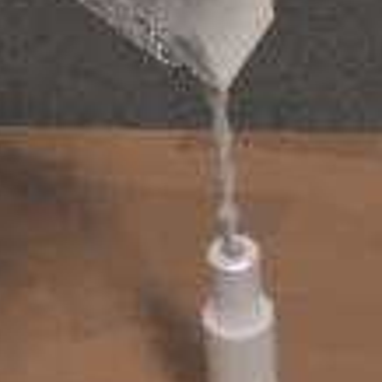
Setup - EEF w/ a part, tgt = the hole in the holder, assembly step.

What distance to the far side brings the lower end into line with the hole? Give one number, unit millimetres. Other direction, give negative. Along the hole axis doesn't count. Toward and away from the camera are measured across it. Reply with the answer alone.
-0.3
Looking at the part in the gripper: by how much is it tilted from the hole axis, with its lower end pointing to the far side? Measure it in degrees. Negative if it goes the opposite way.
1
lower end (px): (230, 248)
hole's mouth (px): (232, 250)
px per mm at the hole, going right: 5.7
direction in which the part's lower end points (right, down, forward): [0.02, 0.74, 0.67]
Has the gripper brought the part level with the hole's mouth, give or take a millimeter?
yes
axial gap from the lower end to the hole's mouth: 0.2 mm
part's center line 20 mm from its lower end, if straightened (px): (223, 159)
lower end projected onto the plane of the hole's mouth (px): (230, 249)
